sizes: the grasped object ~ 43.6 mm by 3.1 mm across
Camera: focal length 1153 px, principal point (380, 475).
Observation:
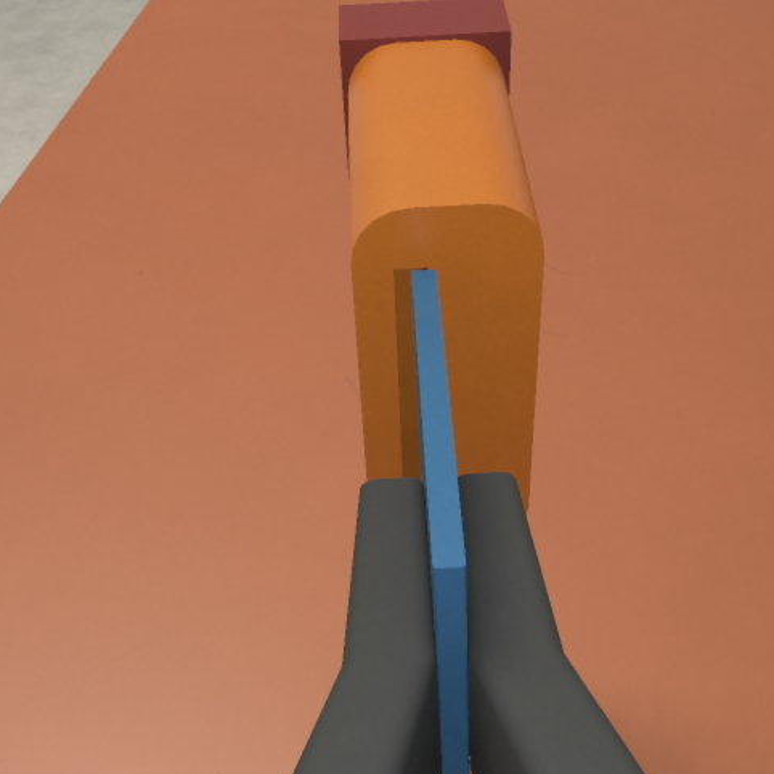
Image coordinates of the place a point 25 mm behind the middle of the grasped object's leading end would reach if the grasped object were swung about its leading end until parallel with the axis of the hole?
(441, 539)
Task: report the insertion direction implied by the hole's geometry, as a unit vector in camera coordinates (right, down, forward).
[-0.03, -0.69, 0.72]
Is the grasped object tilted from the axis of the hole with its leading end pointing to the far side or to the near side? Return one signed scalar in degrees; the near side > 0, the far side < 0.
-2
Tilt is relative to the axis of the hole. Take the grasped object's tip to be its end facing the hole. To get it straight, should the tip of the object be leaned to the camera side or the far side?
Lean it 2° to the camera side.
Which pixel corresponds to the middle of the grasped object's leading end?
(429, 406)
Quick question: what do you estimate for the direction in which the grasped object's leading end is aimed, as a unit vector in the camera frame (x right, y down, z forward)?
[-0.02, -0.67, 0.75]
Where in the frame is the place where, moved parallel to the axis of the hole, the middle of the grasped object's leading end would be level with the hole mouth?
(427, 390)
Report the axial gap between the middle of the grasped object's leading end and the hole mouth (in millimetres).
3
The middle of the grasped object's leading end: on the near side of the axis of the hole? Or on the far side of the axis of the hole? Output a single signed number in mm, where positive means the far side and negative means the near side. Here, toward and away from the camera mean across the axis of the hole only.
-2
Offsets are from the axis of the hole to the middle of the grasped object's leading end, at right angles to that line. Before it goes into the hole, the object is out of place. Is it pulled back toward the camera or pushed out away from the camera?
Pulled back
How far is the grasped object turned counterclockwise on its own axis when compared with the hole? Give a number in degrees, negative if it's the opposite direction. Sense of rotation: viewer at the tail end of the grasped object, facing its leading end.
1
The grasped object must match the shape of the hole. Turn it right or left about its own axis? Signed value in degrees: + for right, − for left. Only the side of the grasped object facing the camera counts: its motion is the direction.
1
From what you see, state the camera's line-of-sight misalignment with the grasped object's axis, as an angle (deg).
38
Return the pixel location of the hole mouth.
(414, 403)
